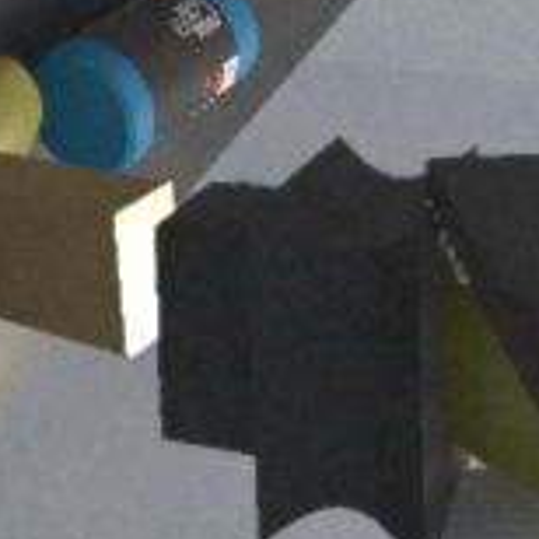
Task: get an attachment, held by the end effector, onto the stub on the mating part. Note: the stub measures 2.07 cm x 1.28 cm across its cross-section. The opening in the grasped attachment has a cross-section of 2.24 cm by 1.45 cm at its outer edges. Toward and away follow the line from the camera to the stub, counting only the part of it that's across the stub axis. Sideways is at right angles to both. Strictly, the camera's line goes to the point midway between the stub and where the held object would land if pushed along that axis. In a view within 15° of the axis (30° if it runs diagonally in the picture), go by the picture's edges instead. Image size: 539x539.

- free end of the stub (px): (150, 268)
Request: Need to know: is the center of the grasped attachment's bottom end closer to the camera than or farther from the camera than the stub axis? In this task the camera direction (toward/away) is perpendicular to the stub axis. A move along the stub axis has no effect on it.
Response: closer
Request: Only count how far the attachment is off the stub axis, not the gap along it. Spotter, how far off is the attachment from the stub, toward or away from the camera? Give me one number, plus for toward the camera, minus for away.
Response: +5.6 mm
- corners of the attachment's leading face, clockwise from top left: (150, 223), (213, 178), (220, 374), (160, 444)
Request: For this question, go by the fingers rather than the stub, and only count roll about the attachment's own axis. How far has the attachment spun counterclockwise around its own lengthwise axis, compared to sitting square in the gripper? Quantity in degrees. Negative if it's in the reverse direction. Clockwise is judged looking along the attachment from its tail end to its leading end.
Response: -6
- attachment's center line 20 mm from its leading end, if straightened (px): (323, 338)
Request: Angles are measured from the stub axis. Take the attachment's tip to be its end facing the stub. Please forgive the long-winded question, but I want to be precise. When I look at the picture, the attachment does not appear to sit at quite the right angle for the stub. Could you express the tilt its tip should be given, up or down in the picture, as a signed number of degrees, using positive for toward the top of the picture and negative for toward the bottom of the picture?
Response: +6°
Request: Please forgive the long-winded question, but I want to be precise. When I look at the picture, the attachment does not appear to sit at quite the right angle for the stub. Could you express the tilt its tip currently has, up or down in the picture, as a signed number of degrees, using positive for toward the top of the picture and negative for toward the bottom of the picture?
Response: -6°
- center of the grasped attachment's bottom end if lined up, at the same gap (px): (215, 284)
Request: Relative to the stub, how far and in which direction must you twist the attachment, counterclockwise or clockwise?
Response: Twist it 6° counterclockwise.
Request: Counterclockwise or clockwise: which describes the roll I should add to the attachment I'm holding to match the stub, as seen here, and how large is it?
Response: Counterclockwise, 6°.
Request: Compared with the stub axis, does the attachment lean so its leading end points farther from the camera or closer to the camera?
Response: closer
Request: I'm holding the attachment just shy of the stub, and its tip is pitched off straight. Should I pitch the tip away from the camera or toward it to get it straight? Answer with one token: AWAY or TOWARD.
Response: AWAY
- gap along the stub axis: 10.9 mm
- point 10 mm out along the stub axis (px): (209, 282)
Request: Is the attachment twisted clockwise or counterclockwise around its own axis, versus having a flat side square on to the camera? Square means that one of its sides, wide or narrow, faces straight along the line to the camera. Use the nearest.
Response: counterclockwise
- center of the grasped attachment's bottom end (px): (188, 304)
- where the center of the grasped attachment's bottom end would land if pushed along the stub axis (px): (122, 287)
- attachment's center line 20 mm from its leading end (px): (335, 323)
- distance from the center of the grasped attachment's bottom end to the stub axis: 6.5 mm
